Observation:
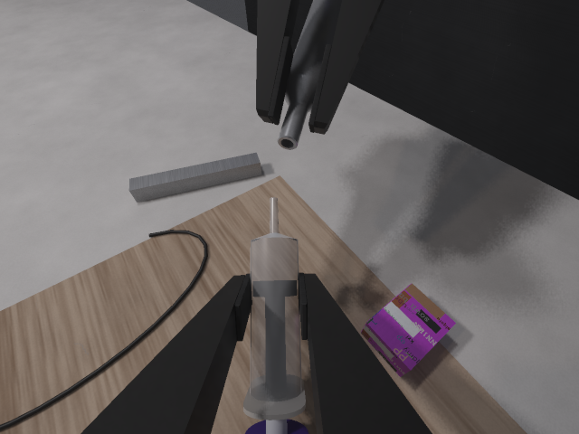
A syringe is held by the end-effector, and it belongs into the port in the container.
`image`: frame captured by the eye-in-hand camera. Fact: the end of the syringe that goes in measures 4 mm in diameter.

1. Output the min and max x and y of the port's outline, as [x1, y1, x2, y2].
[280, 139, 293, 148]

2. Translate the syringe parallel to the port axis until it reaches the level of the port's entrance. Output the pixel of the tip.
(279, 180)

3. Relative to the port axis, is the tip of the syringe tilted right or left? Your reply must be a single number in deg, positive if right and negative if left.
-17

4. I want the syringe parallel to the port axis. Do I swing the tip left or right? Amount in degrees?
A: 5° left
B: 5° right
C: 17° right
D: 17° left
C

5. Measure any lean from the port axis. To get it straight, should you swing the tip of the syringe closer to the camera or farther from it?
farther

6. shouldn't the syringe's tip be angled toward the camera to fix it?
no

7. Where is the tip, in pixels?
(273, 198)

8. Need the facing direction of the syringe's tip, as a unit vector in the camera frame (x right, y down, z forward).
[-0.02, -0.98, 0.18]

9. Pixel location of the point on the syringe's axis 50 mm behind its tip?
(275, 316)

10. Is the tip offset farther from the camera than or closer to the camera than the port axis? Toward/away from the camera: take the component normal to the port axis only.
Farther

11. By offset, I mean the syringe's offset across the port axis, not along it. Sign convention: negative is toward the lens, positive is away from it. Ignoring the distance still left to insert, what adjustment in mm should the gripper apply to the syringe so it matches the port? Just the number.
-26.9

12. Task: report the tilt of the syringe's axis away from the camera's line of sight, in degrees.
75°

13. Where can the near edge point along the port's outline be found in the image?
(288, 139)

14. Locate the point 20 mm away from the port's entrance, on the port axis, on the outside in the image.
(272, 189)

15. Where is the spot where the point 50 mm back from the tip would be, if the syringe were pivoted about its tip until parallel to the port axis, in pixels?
(238, 313)
